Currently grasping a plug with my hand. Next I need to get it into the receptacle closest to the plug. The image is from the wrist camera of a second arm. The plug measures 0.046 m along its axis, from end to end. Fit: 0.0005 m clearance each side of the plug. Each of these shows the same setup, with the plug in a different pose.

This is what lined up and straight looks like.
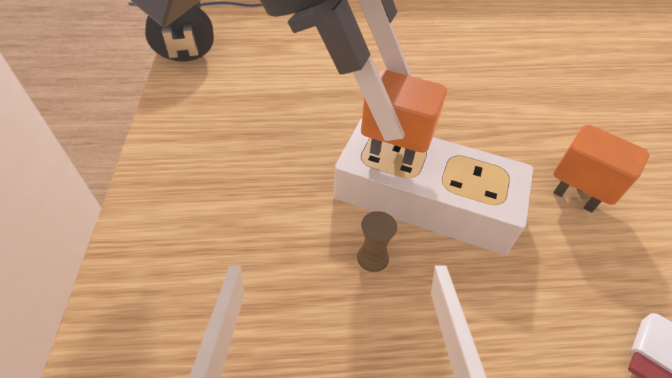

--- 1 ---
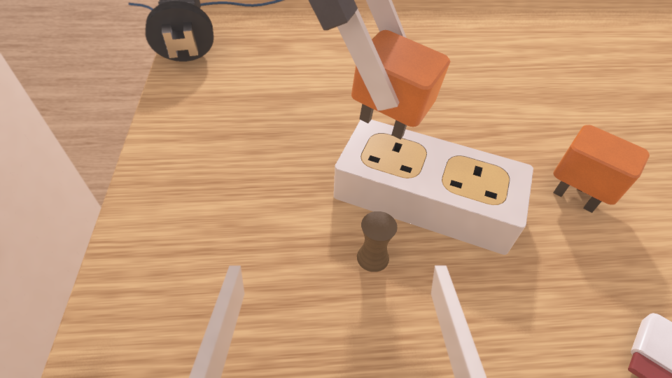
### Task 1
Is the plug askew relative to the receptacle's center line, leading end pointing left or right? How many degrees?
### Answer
4° left
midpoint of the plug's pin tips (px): x=388, y=118
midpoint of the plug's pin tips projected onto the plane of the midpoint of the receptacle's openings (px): x=382, y=154
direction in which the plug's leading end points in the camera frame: [-0.09, 0.57, 0.82]

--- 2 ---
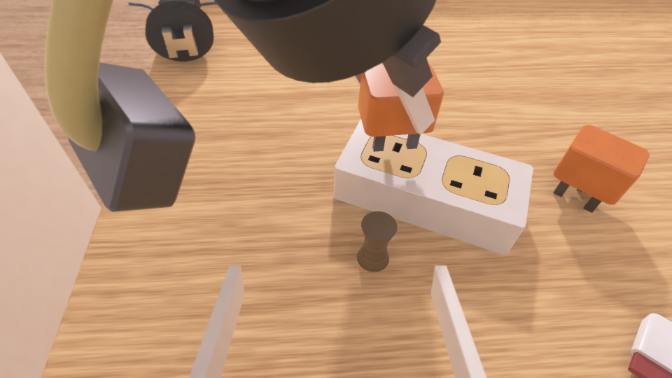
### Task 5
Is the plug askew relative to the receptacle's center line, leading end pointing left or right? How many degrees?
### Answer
0°
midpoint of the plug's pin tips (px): x=391, y=138
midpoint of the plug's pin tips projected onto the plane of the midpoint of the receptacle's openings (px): x=389, y=151
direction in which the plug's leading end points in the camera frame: [-0.04, 0.64, 0.77]

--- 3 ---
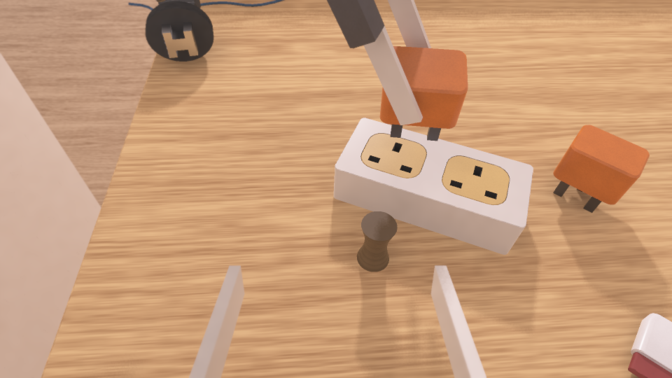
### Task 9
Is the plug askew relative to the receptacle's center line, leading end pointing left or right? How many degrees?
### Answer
1° right
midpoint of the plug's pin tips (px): x=414, y=124
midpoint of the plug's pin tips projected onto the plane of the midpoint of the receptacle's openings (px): x=406, y=157
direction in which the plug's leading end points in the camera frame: [0.02, 0.52, 0.86]

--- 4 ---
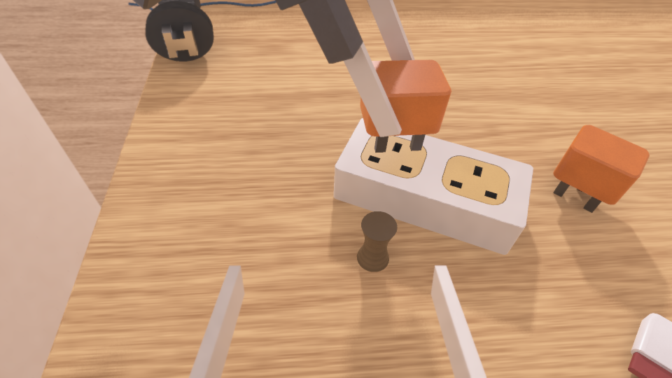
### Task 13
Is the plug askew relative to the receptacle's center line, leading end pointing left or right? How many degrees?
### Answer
1° left
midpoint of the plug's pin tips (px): x=394, y=139
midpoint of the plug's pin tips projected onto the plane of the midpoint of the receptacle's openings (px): x=389, y=162
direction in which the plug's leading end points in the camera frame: [-0.05, 0.65, 0.76]

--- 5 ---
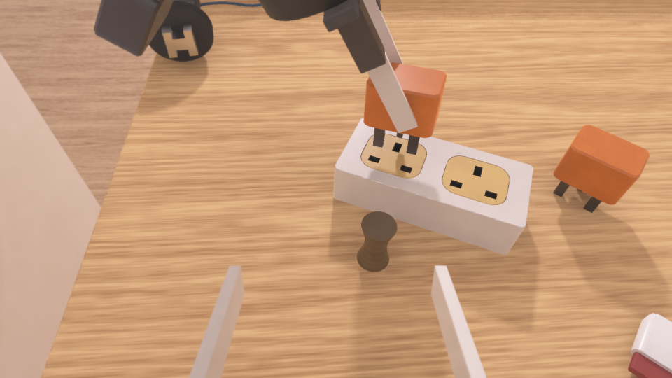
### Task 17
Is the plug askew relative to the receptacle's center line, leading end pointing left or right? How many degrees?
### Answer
2° right
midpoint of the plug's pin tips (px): x=398, y=140
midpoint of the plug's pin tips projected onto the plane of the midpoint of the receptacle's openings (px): x=396, y=150
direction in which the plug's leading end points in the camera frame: [-0.02, 0.72, 0.69]

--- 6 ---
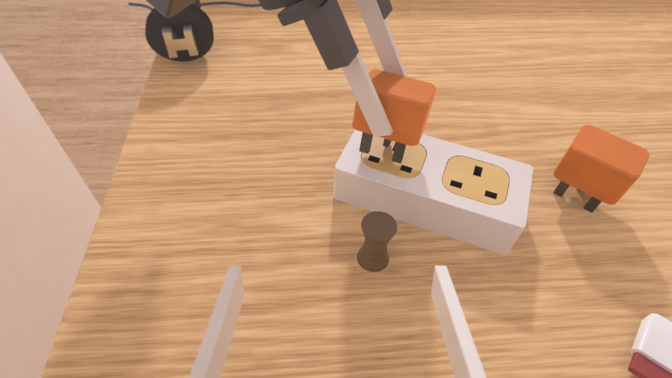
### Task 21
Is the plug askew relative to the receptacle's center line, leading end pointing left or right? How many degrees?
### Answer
3° left
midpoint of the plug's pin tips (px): x=384, y=149
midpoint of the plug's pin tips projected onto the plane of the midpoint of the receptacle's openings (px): x=383, y=153
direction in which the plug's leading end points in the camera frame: [-0.12, 0.77, 0.62]

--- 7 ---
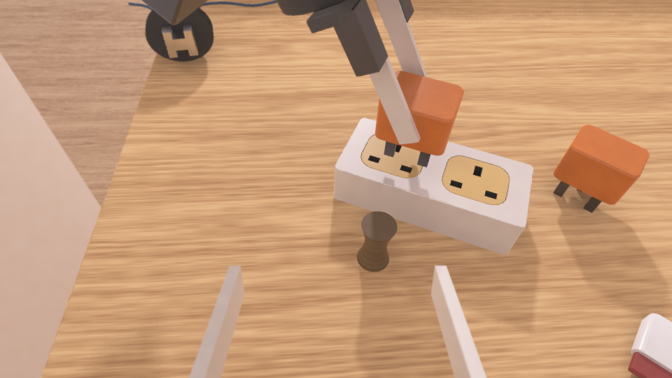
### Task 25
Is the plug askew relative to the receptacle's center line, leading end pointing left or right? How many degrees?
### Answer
0°
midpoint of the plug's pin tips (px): x=409, y=149
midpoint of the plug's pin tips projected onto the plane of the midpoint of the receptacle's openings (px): x=407, y=158
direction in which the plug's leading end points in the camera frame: [-0.01, 0.59, 0.81]
